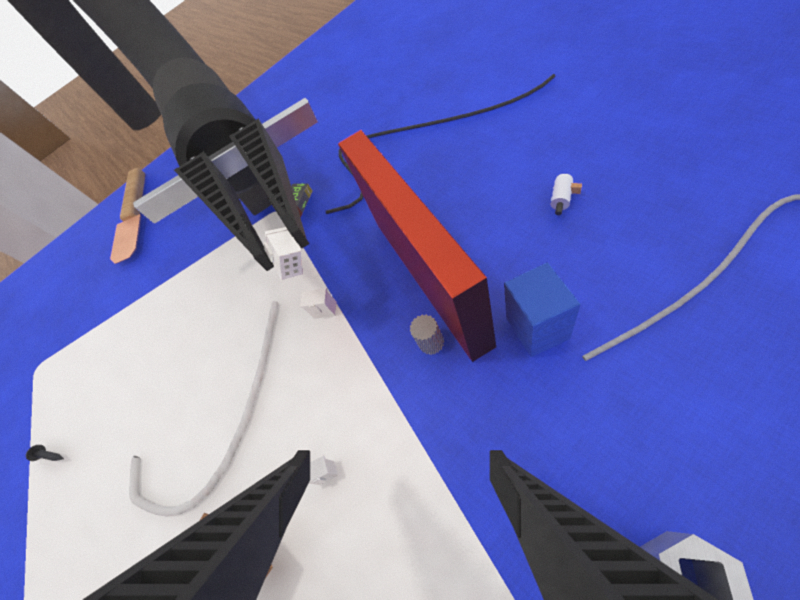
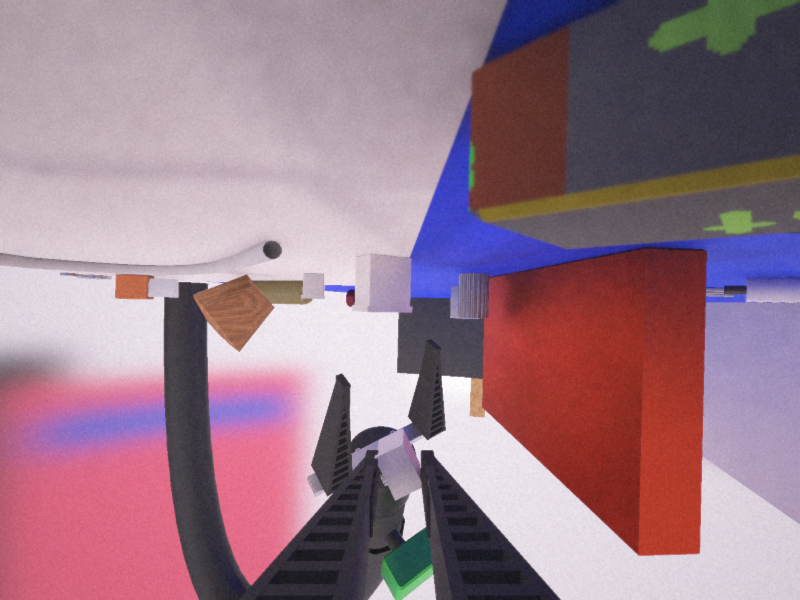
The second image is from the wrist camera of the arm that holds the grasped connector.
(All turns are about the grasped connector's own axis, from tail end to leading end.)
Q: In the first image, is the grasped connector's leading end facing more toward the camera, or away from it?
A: Toward
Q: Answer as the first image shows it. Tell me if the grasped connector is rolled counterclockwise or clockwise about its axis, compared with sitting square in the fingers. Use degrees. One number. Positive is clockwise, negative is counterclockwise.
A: 26
